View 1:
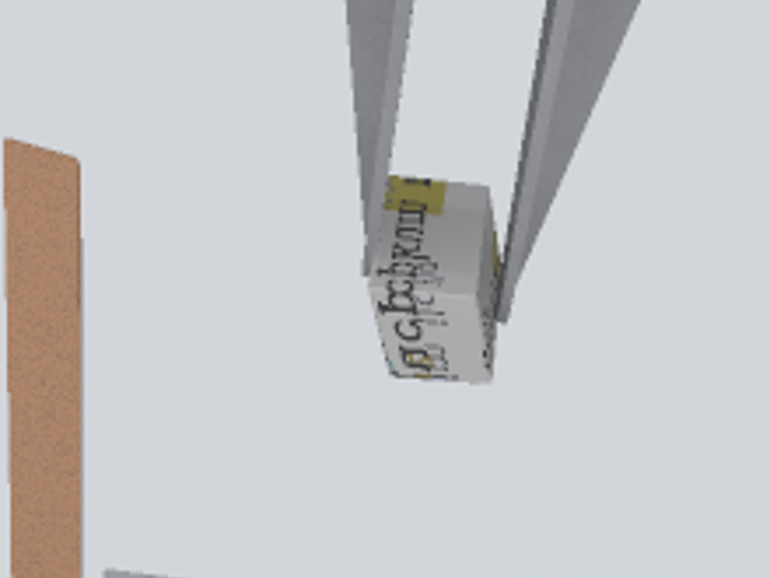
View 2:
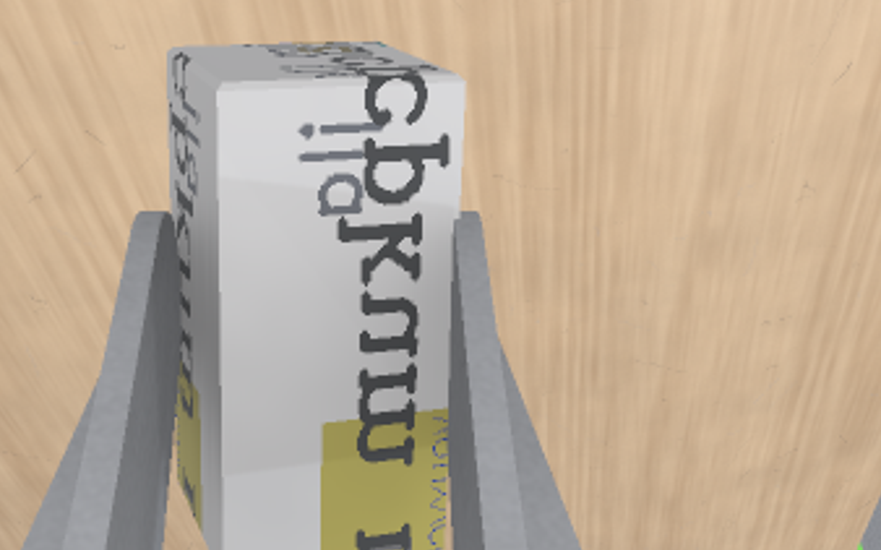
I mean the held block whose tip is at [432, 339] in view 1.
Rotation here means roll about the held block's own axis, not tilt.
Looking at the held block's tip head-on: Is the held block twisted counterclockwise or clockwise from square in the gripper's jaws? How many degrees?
18.4 deg counterclockwise
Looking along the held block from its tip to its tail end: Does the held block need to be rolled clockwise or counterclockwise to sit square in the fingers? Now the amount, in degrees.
18.4 deg clockwise
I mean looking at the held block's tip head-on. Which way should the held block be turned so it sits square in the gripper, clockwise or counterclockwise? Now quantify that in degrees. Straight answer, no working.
18.4 deg clockwise
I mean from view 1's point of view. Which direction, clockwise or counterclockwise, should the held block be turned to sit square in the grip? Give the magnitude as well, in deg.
18.4 deg clockwise
